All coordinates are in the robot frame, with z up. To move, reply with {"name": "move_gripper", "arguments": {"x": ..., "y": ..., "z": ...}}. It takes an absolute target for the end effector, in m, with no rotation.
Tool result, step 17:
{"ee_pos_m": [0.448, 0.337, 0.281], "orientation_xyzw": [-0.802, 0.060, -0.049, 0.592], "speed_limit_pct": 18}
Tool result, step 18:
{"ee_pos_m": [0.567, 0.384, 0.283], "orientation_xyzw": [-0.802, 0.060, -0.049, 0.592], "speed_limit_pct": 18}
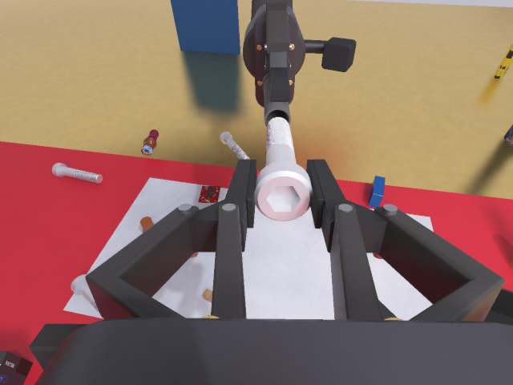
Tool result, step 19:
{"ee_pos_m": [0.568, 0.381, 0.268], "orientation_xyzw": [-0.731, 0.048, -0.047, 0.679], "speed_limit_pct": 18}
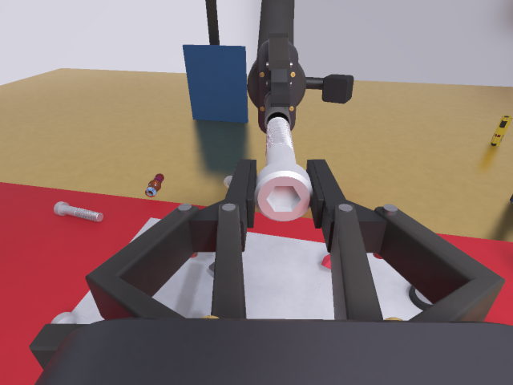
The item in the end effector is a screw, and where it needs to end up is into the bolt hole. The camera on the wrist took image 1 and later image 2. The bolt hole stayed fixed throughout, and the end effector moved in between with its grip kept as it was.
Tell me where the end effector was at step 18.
[0.567, 0.384, 0.283]
